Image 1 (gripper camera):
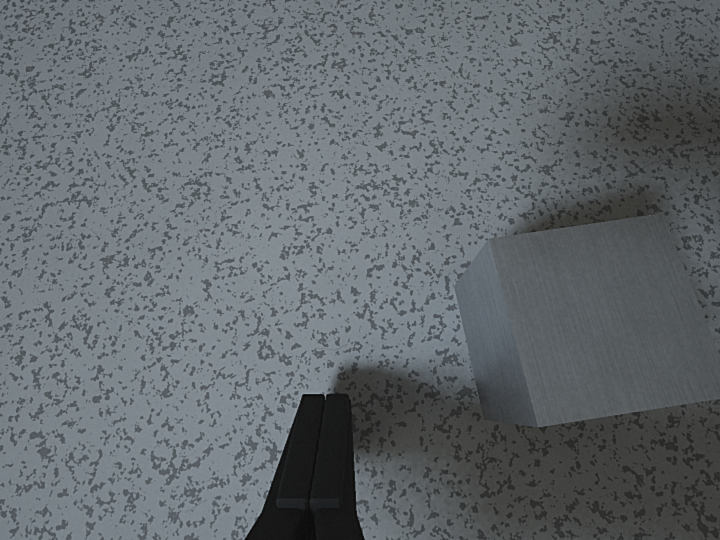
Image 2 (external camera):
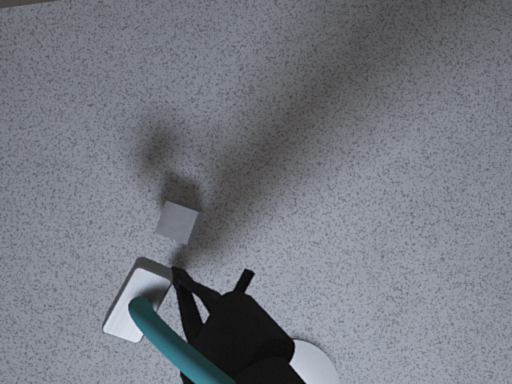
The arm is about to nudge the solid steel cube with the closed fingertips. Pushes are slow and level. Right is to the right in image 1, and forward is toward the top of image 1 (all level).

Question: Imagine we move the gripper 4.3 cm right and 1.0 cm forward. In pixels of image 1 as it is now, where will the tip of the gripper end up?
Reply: (504, 381)

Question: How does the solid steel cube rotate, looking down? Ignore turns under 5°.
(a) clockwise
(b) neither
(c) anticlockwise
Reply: c
